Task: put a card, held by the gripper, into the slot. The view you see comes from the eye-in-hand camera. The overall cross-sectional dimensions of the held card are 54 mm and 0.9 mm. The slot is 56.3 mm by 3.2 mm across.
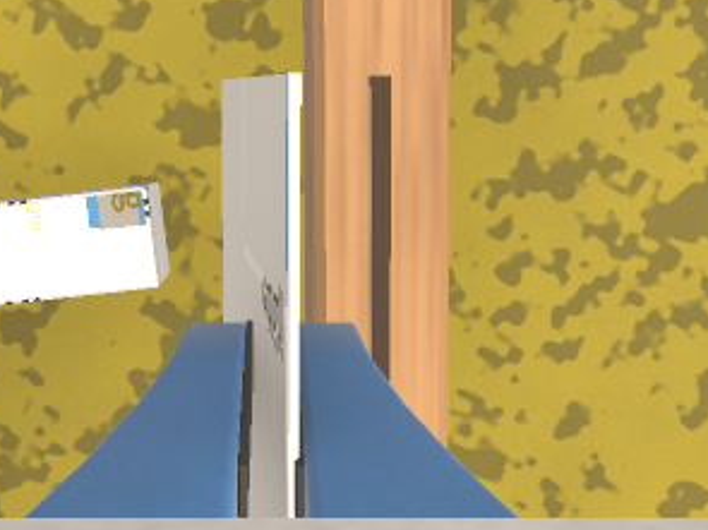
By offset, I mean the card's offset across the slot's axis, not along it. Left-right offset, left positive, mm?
22.0 mm

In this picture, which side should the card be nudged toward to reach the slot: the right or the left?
It should be nudged toward the right.

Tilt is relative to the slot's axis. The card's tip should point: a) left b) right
b

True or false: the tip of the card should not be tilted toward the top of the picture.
True
